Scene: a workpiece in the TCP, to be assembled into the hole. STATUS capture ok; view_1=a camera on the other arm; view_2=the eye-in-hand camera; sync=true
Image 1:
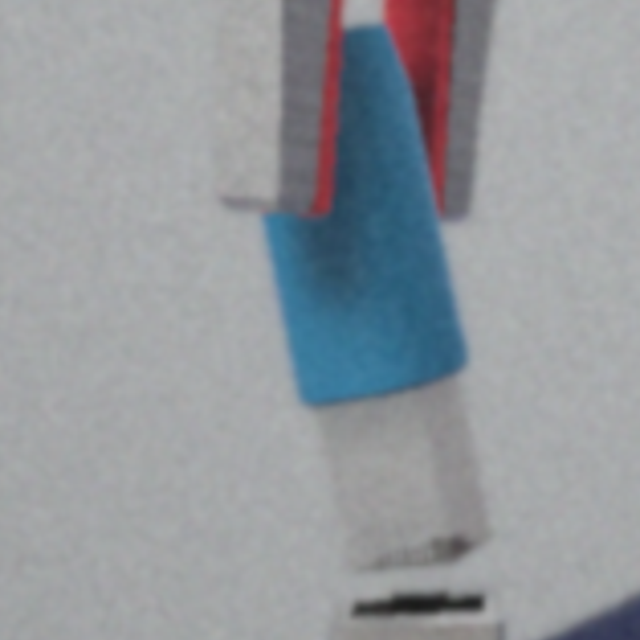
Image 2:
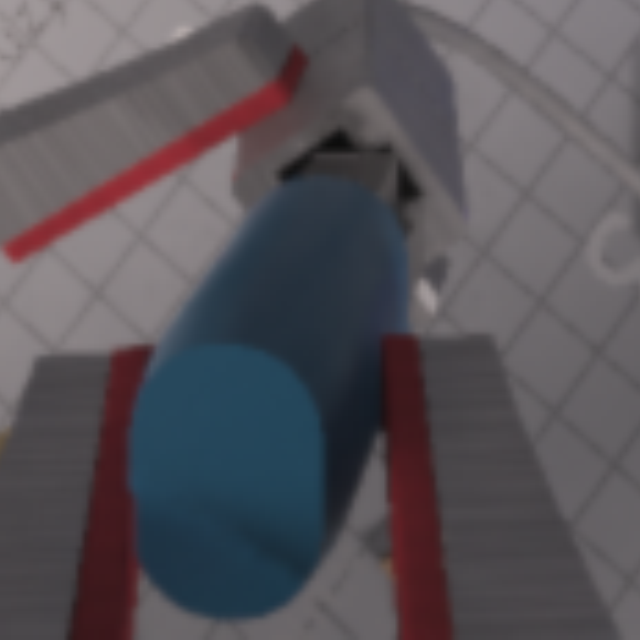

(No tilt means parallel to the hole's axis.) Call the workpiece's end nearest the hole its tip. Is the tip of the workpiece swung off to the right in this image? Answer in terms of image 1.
Yes.

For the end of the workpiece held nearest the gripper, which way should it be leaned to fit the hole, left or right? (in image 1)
right

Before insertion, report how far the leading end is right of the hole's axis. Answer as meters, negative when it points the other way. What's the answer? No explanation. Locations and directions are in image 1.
0.000

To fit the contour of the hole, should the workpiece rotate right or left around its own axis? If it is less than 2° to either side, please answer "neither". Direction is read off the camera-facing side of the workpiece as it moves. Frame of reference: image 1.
right

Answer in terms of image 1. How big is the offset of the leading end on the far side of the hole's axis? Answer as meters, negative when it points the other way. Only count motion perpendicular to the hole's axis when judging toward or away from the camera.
0.001

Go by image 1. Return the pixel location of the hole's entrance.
(418, 607)

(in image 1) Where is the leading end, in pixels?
(421, 555)

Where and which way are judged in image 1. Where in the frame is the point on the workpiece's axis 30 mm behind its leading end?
(350, 223)

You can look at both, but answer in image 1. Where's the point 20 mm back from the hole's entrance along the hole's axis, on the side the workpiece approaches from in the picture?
(414, 372)

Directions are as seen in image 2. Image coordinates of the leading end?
(357, 229)

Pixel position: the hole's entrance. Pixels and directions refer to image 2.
(349, 207)

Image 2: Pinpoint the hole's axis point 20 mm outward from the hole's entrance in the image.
(346, 329)

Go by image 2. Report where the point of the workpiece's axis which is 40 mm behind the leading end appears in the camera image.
(252, 430)

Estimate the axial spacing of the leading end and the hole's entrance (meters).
0.004 m

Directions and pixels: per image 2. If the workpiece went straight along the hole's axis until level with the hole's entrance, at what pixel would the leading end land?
(357, 206)

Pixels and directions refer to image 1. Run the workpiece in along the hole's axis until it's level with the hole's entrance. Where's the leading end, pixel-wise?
(422, 605)
